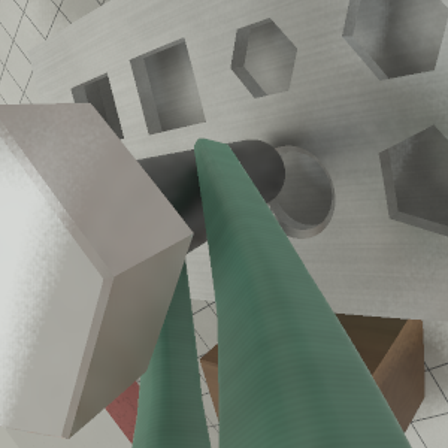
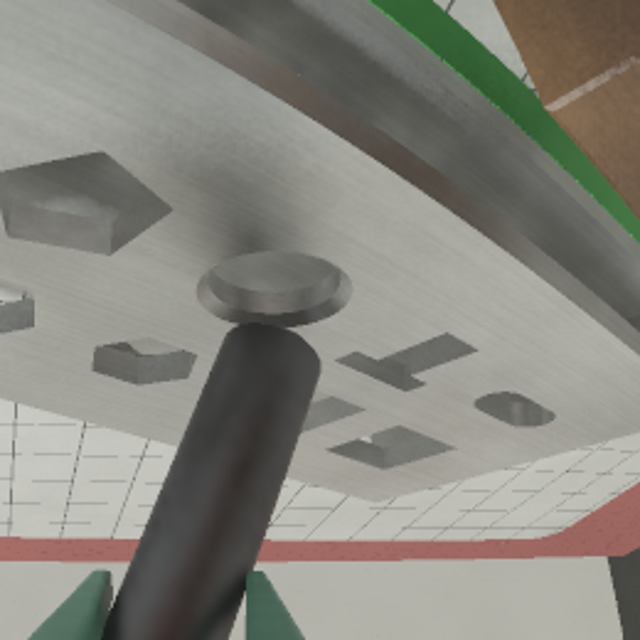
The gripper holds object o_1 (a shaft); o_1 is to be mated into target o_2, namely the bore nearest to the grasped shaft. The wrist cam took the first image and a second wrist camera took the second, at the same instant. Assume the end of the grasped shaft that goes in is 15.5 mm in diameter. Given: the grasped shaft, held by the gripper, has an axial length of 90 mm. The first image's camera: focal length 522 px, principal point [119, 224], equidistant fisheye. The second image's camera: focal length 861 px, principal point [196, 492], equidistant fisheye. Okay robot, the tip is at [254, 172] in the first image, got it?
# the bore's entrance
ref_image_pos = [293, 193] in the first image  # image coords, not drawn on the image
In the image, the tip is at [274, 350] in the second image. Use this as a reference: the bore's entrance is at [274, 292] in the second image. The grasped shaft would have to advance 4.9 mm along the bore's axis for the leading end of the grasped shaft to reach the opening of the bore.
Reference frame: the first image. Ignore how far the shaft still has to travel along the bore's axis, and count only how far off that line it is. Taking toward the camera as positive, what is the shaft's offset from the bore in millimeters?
-4.5 mm
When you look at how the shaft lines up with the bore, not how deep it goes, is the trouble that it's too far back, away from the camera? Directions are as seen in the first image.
Yes
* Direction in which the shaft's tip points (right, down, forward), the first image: [0.51, -0.20, 0.84]
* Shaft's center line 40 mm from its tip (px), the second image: [184, 586]
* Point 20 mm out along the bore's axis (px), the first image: [243, 217]
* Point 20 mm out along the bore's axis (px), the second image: [277, 422]
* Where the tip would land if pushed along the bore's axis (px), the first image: [266, 167]
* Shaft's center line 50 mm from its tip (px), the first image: [161, 208]
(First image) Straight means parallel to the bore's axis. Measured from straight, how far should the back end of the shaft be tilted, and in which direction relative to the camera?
21°, away from the camera
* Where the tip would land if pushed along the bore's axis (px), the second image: [273, 322]
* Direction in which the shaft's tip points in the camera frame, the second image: [0.33, -0.84, 0.42]
